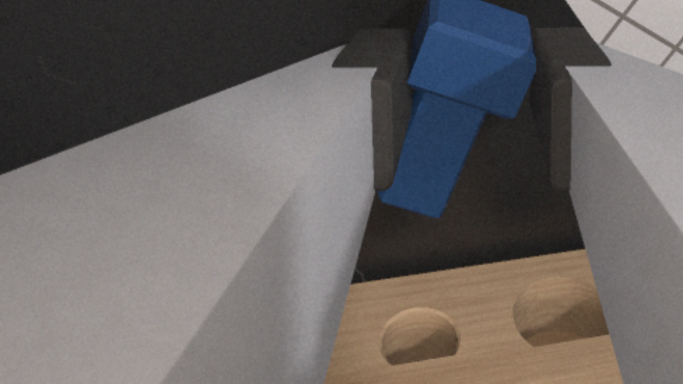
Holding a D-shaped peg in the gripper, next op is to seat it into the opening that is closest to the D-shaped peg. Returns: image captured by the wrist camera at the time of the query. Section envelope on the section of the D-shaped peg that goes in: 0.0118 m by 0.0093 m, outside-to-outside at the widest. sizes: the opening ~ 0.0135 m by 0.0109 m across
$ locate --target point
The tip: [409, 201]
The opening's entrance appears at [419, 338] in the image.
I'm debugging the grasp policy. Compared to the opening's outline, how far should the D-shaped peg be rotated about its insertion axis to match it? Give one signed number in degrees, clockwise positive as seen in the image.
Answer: -11.6°
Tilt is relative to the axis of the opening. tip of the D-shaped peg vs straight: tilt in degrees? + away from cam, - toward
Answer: -2.4°
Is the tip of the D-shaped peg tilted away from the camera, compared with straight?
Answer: No
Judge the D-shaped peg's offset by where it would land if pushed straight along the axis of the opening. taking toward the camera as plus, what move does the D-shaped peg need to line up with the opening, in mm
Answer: +3 mm
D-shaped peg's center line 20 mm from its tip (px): [451, 100]
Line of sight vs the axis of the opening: 41.6°
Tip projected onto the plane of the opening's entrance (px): [415, 324]
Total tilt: 21.3°
